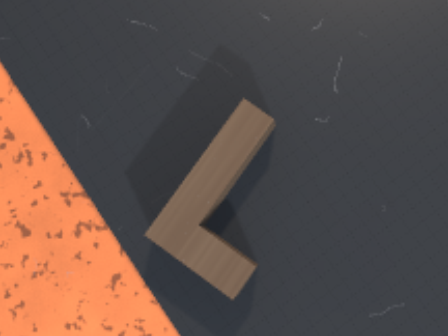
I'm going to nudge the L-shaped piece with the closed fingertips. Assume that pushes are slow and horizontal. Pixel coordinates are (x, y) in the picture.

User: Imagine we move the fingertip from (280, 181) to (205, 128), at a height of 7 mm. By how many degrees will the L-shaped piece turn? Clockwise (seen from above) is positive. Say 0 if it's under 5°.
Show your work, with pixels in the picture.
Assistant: In the picture, it goes mostly left.
The center of mass is at (214, 202).
The push's line passes above the center of mass.
Pushing left, above the center of mass, turns it counterclockwise.
Answer: -41
